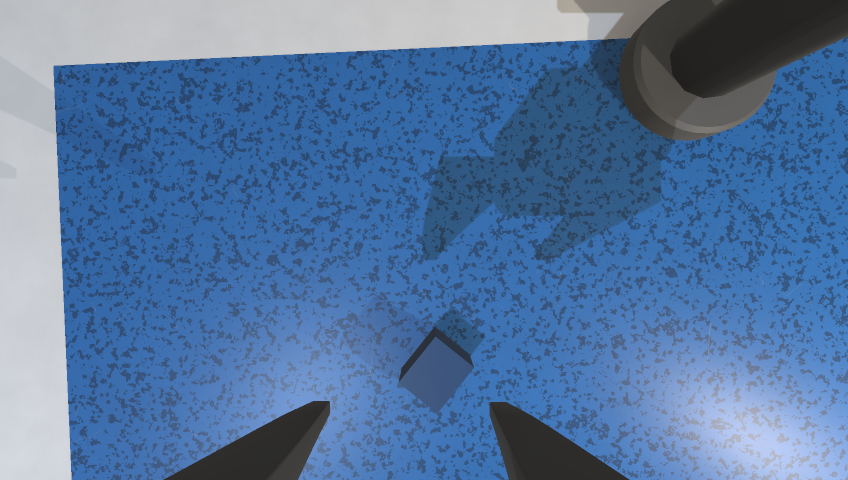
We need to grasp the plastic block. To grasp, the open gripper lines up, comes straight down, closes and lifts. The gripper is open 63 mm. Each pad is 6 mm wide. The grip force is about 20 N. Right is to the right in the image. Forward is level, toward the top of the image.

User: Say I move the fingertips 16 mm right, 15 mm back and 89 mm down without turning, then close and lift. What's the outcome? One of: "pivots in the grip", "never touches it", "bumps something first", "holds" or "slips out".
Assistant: holds

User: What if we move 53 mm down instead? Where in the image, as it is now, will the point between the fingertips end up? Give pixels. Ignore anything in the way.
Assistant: (414, 360)

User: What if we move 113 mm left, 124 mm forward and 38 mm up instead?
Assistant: (16, 42)

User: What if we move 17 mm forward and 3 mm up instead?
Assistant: (409, 366)

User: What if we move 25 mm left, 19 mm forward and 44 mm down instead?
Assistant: (365, 331)

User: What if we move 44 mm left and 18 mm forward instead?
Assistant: (298, 360)

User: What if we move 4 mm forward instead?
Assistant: (409, 397)

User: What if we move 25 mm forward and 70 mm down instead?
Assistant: (415, 309)
